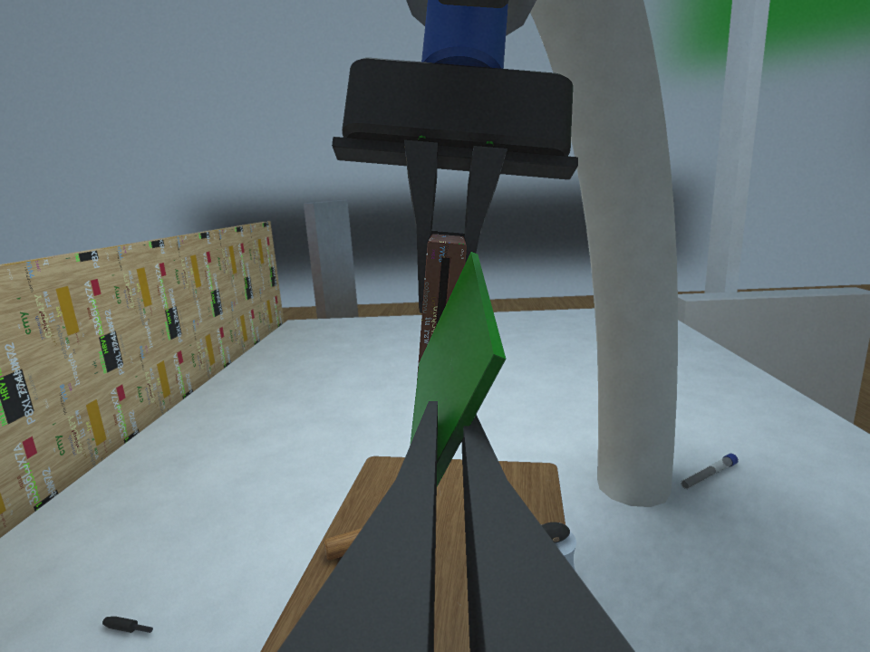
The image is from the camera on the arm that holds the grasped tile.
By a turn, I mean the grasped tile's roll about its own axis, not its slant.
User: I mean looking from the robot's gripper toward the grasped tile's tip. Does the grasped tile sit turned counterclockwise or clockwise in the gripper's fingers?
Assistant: clockwise

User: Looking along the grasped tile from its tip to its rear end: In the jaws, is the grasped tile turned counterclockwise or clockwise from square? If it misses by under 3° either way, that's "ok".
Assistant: counterclockwise

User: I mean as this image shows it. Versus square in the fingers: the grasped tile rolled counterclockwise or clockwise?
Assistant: clockwise

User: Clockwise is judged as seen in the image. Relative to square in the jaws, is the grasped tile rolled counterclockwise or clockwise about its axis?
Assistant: clockwise
